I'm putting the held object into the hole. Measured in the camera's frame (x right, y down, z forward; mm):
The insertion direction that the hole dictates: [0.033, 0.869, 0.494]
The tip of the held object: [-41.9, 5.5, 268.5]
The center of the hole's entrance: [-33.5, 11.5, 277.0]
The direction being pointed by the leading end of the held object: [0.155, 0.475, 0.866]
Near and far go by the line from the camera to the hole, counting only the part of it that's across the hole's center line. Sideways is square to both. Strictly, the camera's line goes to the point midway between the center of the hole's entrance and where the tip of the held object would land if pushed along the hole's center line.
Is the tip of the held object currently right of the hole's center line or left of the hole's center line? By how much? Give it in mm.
9 mm left

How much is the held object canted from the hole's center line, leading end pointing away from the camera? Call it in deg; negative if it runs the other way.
30

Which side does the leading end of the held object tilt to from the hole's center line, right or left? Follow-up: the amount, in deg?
13 deg right

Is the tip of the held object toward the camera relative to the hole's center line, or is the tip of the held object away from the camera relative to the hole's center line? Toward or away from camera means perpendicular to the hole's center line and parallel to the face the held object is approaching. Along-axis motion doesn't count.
toward
